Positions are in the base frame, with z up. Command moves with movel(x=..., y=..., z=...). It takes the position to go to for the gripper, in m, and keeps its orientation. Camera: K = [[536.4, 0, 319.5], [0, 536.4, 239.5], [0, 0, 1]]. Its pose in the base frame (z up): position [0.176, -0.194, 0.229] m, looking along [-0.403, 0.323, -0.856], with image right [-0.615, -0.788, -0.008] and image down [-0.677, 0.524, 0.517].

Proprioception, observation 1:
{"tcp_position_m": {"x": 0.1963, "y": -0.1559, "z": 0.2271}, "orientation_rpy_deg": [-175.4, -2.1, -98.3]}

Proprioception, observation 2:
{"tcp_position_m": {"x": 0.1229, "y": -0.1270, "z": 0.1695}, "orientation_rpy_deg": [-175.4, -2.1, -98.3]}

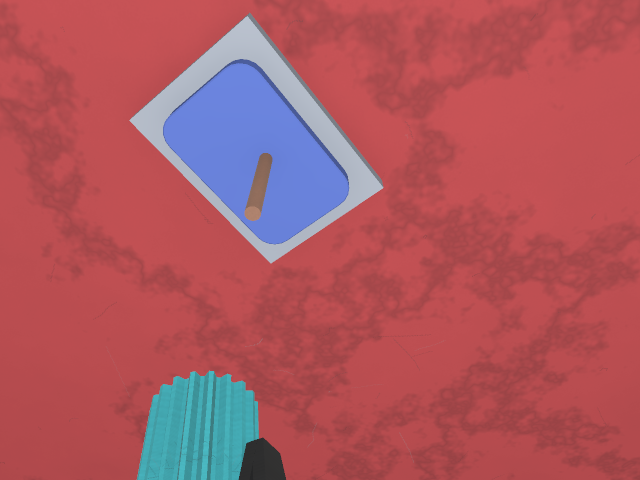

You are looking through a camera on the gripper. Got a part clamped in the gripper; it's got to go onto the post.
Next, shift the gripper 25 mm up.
movel(x=0.1229, y=-0.1270, z=0.1945)

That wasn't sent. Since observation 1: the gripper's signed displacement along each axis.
{"x": -0.0734, "y": 0.0289, "z": -0.0576}

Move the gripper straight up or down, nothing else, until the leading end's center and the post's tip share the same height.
movel(x=0.1229, y=-0.1270, z=0.0783)
